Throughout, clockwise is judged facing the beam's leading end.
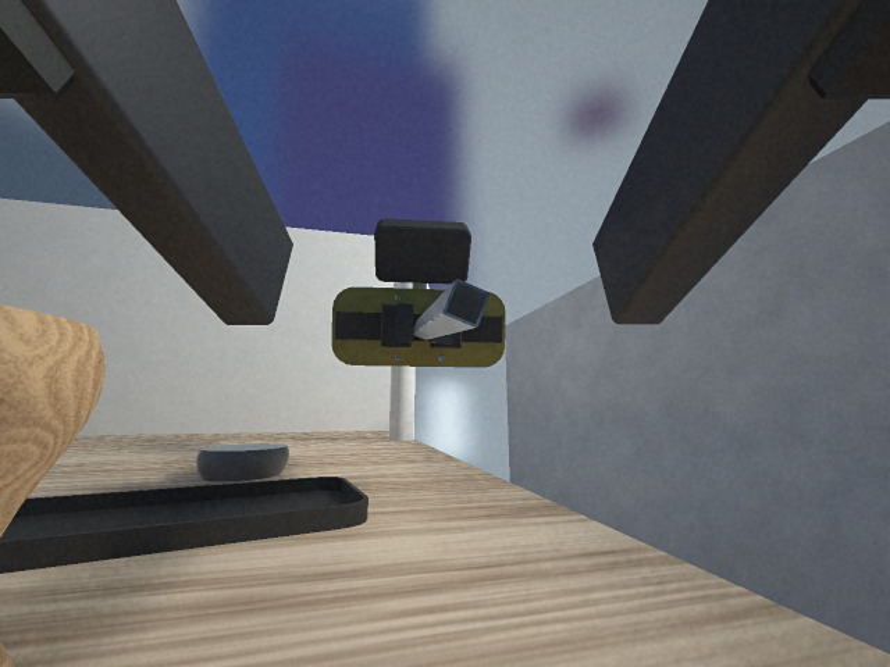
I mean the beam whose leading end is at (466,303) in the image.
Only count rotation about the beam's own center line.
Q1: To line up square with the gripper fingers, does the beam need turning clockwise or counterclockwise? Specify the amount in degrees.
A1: 21 degrees counterclockwise

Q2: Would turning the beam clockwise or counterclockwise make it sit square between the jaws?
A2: Counterclockwise
